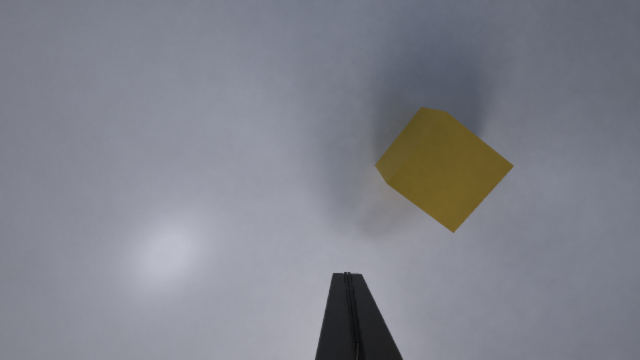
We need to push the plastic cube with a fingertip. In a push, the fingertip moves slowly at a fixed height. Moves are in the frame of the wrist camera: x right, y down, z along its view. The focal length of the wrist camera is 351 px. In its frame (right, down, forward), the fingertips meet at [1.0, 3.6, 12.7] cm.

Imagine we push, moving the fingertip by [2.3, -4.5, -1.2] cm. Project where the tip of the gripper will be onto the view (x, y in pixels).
[418, 153]

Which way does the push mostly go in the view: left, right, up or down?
up

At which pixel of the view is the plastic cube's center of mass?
[436, 165]

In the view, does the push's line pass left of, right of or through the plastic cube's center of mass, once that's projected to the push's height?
Left of it

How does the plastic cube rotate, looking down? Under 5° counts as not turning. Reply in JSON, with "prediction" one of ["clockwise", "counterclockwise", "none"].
{"prediction": "clockwise"}
